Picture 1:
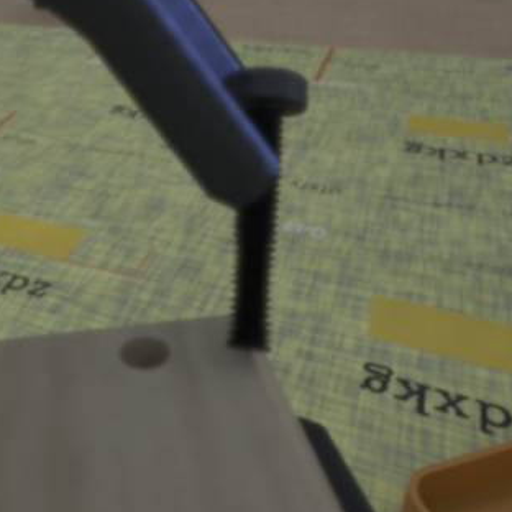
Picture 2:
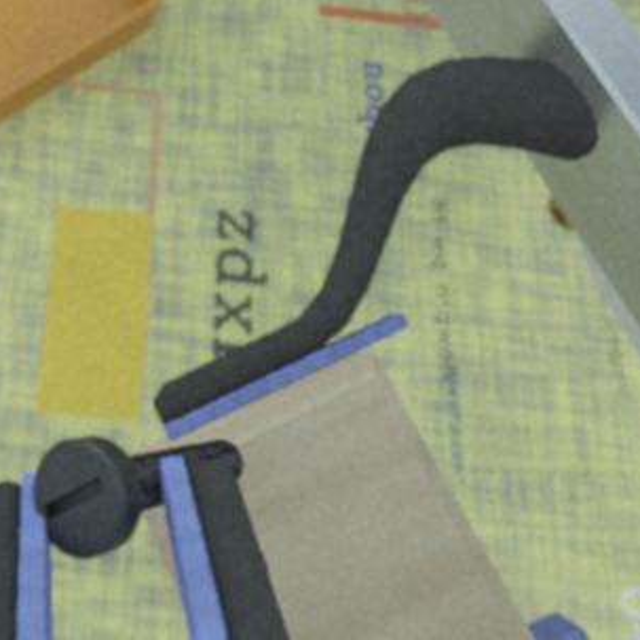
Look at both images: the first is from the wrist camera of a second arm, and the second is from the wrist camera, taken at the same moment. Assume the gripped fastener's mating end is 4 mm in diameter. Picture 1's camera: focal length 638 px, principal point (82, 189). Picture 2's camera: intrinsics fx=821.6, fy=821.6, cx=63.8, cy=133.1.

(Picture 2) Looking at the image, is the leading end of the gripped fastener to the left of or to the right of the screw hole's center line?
Left
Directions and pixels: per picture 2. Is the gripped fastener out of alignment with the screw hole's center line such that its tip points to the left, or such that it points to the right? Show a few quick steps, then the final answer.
Tip at (224, 461)
20 mm back along its center line: (104, 491)
If it were straight, that would be at (269, 488)
The difference has a component of 160.9 px to the left
At about 14.65 px/mm, that's 160.9 / 14.65 = 11.0 mm
Its tail end leans asin(11.0 / 20) = 33° that way, so its tip points to the right
Answer: Right
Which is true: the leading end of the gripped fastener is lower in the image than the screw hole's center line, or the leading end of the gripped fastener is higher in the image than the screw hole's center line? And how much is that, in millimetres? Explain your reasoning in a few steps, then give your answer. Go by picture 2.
Tip at (224, 461), screw hole at (242, 568)
Gap along the axis ≈ 1.1 mm
Pushed straight in, it lands at (222, 460)
Its miss has a component of 108.3 px toward the top of the picture
Scale that way ≈ 12.22 px/mm
Offset = 108.3 / 12.22 = 8.9 mm
Answer: Higher, 8.9 mm
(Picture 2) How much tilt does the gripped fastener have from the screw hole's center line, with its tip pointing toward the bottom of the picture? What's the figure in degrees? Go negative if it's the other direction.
-2
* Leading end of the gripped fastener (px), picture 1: (248, 349)
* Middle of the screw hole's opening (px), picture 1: (144, 352)
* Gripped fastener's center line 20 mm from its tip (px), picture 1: (261, 119)
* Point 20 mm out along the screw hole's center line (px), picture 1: (128, 141)
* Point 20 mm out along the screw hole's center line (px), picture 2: (296, 634)
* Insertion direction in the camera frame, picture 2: [0.03, 0.29, 0.96]
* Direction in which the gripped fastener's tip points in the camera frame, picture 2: [0.58, 0.21, 0.79]
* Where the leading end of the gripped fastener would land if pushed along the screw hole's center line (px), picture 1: (248, 359)
